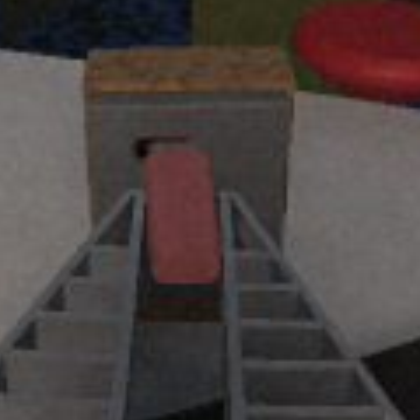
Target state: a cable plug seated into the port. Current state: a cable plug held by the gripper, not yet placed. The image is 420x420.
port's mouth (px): [162, 148]
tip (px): [174, 149]
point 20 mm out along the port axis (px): [162, 192]
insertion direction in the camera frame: [0.01, -0.49, 0.87]
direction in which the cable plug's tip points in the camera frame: [-0.03, -0.49, 0.87]
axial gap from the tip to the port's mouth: 7.1 mm
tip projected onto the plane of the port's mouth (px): [174, 134]
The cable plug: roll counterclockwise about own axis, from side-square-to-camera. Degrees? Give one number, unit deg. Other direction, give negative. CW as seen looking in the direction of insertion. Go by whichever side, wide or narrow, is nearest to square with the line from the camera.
-7
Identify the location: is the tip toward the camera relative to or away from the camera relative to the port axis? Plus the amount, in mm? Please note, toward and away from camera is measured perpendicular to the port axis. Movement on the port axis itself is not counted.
toward, 3.8 mm
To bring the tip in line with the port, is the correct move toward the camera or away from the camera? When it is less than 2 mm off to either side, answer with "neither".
away
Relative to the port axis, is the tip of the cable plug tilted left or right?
left
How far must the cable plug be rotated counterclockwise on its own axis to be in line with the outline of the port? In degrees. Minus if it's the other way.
2
